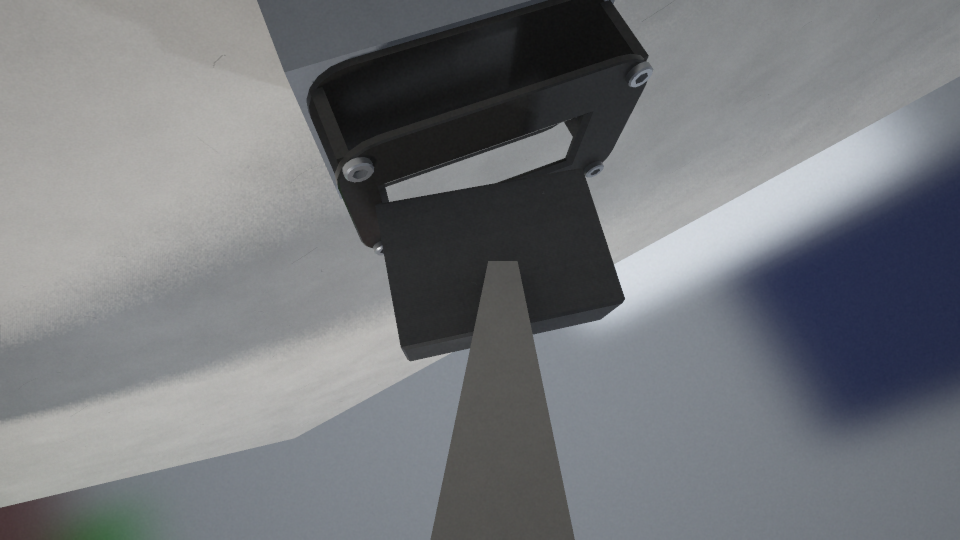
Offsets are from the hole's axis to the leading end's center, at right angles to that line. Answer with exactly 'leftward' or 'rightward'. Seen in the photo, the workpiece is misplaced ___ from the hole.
leftward
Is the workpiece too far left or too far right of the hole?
left
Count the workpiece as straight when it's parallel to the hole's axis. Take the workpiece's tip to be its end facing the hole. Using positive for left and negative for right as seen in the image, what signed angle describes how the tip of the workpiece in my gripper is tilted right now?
-11°
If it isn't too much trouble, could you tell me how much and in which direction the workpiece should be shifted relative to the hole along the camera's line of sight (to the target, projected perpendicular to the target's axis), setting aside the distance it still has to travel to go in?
1.8 mm away from the camera
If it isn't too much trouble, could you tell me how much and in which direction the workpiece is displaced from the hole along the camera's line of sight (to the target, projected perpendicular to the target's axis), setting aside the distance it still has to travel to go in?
1.8 mm toward the camera
